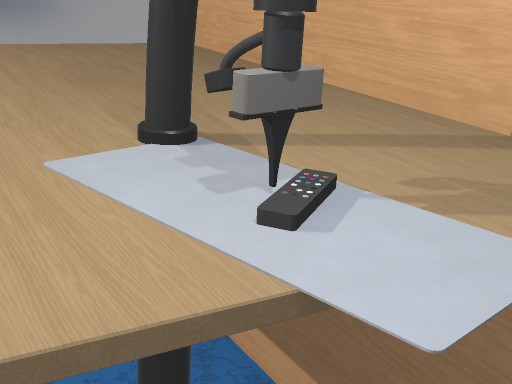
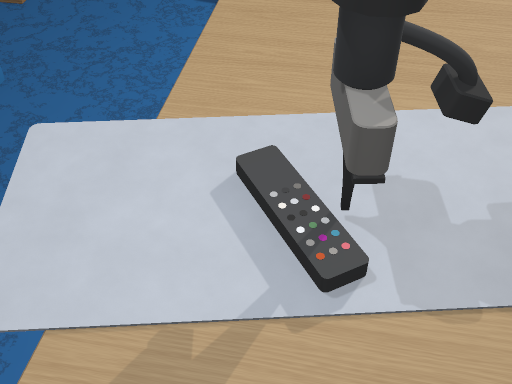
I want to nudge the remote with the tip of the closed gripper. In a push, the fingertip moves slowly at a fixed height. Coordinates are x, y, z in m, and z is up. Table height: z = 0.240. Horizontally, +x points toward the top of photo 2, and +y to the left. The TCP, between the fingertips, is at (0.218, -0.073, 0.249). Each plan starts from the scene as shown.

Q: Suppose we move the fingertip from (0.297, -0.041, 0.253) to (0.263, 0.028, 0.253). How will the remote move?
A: It slides, and turns counterclockwise by about 30° (seen from above).

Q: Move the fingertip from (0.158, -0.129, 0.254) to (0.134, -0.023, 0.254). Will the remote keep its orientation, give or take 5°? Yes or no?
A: No

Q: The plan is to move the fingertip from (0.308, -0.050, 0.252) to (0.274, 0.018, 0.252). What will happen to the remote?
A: It slides, and turns counterclockwise by about 20° (seen from above).

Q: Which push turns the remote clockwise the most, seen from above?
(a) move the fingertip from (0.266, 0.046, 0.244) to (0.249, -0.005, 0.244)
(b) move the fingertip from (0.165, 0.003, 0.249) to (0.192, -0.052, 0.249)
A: (a)

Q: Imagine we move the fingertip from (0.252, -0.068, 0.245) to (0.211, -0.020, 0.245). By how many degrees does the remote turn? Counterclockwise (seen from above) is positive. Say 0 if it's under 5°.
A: 9

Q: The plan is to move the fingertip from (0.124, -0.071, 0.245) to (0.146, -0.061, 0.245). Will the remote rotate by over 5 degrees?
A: No

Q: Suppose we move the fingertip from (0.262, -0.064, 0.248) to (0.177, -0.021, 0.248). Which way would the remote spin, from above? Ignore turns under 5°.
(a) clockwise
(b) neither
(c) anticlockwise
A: a

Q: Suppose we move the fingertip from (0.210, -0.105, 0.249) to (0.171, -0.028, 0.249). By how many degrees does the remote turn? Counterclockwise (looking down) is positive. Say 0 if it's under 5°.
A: -29

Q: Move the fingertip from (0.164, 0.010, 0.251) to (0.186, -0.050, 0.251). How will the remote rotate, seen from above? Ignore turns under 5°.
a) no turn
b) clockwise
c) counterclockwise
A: c

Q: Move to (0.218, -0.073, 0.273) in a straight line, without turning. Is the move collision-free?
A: Yes.

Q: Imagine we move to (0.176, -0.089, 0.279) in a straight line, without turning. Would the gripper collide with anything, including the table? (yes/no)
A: no

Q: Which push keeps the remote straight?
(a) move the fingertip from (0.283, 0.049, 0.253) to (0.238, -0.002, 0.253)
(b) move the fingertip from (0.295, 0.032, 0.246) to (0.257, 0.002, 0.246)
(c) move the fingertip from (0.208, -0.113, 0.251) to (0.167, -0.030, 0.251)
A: (b)
